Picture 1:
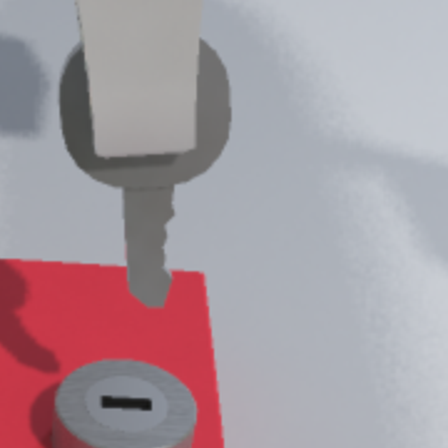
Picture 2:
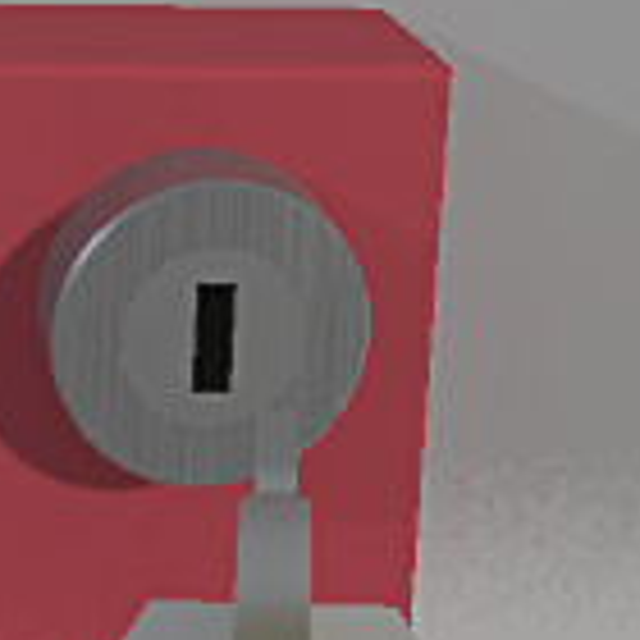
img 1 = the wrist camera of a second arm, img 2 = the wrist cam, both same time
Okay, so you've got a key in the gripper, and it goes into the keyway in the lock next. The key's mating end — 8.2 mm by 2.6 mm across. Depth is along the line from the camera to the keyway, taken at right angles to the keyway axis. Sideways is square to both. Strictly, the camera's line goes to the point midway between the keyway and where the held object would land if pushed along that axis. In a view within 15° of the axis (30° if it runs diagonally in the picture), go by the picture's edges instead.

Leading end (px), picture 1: (155, 303)
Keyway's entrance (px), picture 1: (126, 403)
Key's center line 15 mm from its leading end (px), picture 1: (150, 216)
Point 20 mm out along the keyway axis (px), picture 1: (139, 310)
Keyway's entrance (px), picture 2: (213, 337)
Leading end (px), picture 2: (277, 424)
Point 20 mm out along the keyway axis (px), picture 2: (268, 447)
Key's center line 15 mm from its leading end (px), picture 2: (274, 561)
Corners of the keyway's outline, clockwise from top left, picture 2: (196, 283), (236, 282), (230, 391), (191, 393)
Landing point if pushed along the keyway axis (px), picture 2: (217, 308)
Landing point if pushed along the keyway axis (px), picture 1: (140, 404)

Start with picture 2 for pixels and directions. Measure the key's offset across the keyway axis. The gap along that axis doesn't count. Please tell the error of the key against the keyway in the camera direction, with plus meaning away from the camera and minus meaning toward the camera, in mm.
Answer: -2.0 mm

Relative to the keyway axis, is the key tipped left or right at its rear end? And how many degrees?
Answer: 15° left

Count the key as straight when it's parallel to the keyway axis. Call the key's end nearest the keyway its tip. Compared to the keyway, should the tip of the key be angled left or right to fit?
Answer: Left.

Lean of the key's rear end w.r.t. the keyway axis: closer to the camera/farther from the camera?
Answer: Farther
